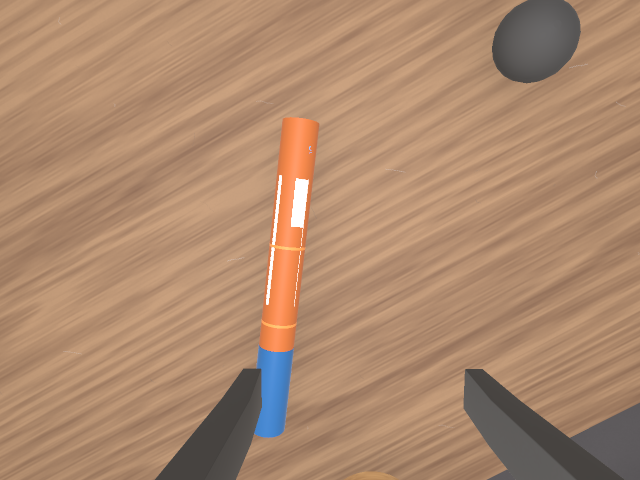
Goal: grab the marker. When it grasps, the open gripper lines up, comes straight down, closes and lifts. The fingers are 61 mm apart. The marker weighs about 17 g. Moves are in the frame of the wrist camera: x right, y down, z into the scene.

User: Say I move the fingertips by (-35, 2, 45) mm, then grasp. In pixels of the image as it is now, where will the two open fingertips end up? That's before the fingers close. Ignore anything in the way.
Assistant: (195, 351) and (340, 351)

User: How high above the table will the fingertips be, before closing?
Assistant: 22 mm

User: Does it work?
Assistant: No
